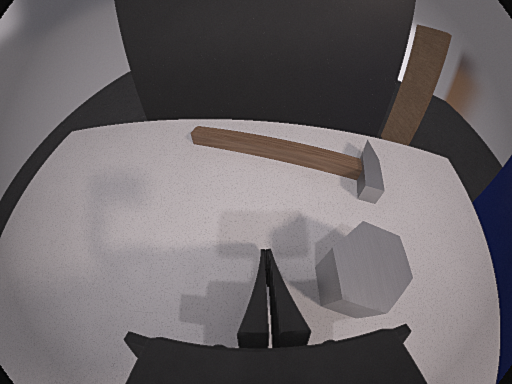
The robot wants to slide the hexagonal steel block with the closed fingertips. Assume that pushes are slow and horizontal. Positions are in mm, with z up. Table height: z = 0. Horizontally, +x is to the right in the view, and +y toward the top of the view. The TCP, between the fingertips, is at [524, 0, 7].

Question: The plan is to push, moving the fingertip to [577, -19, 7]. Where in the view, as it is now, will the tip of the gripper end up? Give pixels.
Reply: [338, 278]

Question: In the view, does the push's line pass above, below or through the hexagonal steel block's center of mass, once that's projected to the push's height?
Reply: Through it

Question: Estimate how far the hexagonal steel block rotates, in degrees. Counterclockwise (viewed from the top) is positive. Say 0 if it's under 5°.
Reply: 0

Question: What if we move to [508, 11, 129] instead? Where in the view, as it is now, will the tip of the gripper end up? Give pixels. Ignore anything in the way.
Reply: [217, 61]
